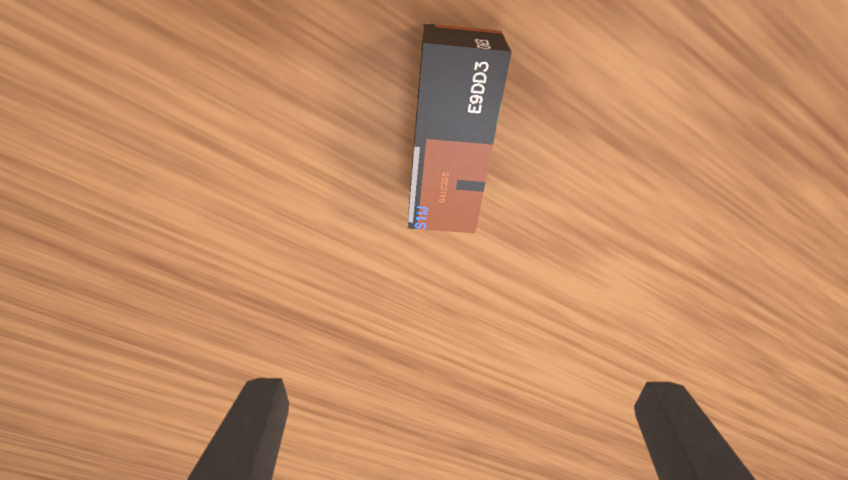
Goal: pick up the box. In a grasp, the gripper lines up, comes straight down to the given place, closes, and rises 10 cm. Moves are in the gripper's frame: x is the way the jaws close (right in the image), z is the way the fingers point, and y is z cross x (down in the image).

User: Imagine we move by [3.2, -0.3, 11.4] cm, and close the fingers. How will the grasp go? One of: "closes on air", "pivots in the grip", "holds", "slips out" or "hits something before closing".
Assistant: hits something before closing

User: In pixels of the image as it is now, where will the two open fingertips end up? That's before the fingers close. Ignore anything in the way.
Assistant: [424, 152] and [617, 154]

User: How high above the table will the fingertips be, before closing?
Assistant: 1.6 cm

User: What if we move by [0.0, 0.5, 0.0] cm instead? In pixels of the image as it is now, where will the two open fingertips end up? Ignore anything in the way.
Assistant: [289, 403] and [631, 406]

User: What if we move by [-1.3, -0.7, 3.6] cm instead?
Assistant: [266, 264] and [554, 267]

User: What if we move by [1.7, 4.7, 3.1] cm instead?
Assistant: [380, 392] and [615, 394]

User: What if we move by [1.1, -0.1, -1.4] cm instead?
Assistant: [322, 448] and [718, 451]

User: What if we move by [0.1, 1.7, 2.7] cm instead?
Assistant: [321, 344] and [592, 347]

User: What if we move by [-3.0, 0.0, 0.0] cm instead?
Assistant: [156, 389] and [511, 393]
